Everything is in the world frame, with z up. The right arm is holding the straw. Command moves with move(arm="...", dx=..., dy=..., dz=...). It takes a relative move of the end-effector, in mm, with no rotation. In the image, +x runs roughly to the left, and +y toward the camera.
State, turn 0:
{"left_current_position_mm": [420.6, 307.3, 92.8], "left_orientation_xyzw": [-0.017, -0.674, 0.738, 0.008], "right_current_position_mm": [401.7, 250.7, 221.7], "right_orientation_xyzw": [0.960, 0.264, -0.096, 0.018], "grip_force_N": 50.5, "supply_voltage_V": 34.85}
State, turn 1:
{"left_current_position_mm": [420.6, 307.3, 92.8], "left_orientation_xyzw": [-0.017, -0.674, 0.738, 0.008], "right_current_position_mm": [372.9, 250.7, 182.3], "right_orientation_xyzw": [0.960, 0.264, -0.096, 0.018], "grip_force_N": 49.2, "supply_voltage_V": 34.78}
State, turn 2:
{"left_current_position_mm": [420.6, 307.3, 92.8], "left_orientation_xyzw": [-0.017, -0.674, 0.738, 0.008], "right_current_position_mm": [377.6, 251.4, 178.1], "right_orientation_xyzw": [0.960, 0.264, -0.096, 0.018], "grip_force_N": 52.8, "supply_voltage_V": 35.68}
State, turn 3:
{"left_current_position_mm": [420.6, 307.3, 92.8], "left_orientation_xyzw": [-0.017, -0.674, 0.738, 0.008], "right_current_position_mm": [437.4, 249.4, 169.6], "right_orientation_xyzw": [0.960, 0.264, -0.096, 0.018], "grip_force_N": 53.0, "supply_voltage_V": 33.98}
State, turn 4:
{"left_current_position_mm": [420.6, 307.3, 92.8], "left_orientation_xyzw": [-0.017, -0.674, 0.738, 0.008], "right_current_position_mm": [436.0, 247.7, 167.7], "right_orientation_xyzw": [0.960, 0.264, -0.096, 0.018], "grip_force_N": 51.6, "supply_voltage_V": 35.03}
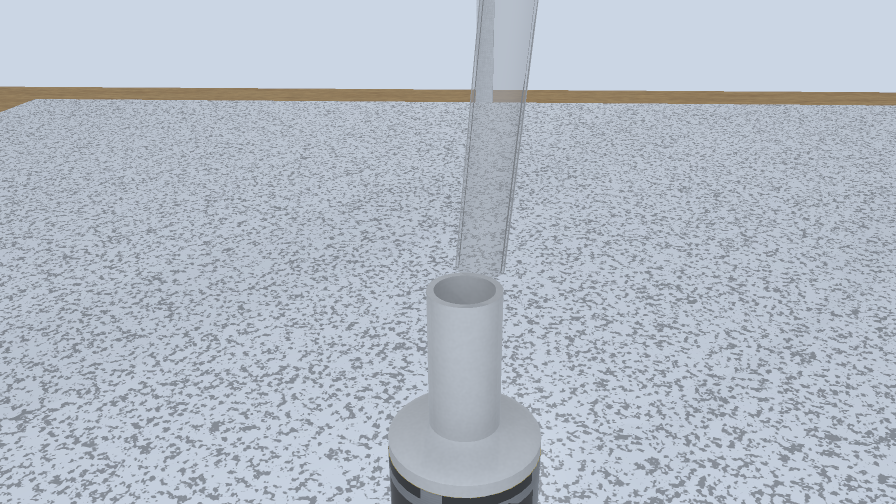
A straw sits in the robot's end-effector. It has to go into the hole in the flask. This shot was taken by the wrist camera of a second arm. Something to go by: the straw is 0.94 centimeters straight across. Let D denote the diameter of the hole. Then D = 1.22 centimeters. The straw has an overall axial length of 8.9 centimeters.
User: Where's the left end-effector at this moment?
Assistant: [420.6, 307.3, 92.8]
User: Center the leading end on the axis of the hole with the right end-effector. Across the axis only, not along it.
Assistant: move(arm="right", dx=2.8, dy=-2.1, dz=0.0)
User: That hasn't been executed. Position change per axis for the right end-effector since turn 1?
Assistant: [63.1, -3.0, -14.6]
